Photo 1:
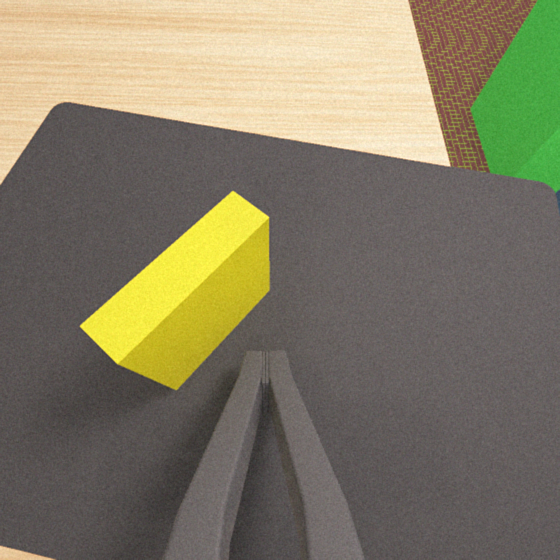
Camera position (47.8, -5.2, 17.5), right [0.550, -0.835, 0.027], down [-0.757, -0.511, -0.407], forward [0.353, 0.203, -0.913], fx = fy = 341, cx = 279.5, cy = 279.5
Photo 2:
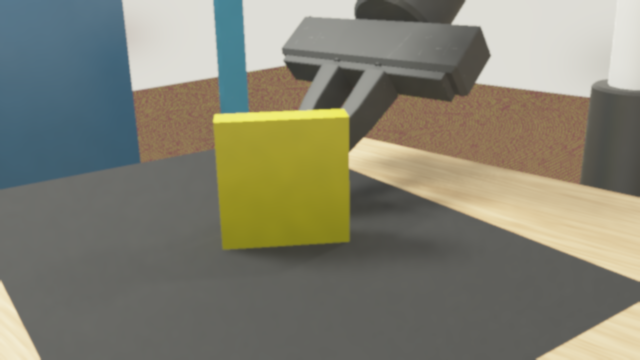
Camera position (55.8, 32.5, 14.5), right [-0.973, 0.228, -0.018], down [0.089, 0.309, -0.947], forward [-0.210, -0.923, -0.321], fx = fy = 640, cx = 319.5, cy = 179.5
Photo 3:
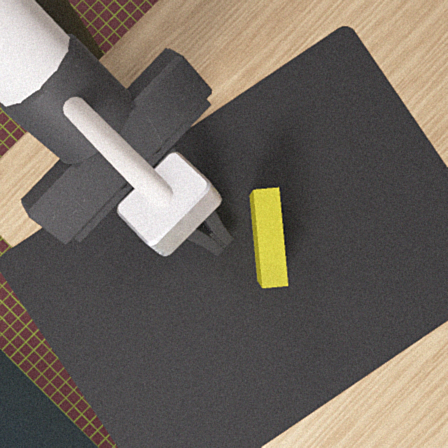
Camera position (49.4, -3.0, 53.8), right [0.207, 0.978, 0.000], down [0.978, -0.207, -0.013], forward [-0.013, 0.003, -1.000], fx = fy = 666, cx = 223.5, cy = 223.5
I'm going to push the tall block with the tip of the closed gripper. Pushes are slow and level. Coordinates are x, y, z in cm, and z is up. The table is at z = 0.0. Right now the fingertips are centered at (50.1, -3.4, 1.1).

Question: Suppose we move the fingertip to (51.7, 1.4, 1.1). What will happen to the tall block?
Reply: It slides, and turns counterclockwise by about 25° (seen from above).
